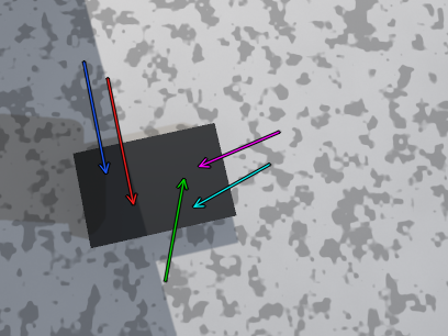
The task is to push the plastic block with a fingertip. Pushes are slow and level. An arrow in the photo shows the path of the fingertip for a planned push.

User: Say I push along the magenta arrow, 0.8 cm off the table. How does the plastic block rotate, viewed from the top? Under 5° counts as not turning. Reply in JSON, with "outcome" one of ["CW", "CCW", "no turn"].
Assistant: {"outcome": "no turn"}
